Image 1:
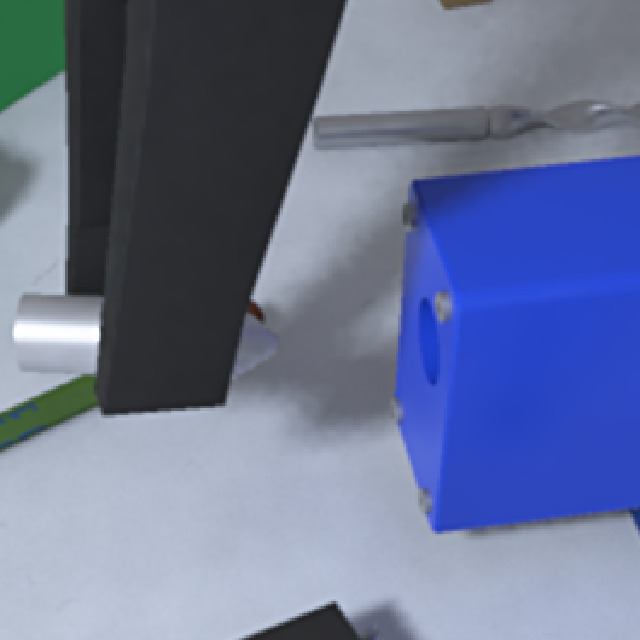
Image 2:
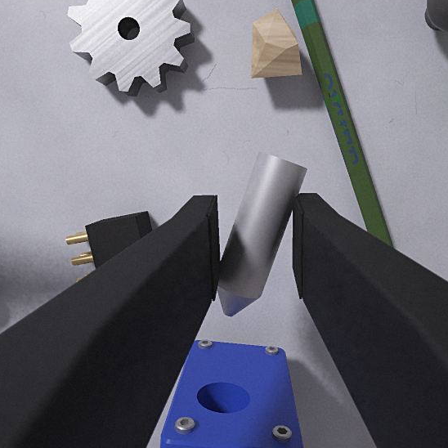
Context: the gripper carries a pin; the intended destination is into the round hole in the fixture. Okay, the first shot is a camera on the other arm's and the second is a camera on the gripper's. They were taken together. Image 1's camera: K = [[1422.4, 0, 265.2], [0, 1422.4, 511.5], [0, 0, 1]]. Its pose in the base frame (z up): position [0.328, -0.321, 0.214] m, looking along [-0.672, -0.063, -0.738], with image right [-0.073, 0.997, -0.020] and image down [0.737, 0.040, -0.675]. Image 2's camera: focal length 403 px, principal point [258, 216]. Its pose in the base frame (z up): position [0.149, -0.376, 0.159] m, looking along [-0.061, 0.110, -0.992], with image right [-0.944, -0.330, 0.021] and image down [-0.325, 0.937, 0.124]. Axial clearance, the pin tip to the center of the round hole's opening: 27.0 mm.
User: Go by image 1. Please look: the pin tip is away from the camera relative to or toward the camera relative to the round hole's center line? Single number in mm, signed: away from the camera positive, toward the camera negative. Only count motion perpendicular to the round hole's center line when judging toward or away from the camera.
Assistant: -4.0

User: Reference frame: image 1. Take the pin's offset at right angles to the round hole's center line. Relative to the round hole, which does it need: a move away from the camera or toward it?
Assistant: away
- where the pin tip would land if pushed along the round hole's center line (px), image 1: [432, 325]
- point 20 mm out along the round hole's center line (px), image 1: [317, 355]
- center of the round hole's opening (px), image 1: [428, 341]
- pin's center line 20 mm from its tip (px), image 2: [252, 246]

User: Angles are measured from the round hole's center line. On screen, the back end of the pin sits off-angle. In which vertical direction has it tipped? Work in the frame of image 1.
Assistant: Up

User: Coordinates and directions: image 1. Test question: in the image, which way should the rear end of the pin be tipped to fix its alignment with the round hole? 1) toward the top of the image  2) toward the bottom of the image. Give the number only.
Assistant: 2
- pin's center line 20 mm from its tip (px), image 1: [163, 338]
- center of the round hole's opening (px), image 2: [223, 396]
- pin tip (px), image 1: [278, 343]
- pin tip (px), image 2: [228, 314]
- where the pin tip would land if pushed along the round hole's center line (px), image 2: [218, 405]
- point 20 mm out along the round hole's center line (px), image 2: [230, 332]

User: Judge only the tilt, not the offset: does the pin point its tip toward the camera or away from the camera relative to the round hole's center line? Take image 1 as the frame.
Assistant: toward

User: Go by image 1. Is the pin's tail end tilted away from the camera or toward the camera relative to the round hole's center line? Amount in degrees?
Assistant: away, 9°
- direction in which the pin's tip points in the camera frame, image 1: [1.00, 0.05, -0.06]

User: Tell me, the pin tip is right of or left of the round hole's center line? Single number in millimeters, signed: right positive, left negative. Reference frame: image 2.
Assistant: -1.2

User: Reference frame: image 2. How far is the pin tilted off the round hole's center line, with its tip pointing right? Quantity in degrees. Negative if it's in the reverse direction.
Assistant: -13

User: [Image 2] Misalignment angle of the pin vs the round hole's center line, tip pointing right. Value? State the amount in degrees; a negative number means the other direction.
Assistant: -13
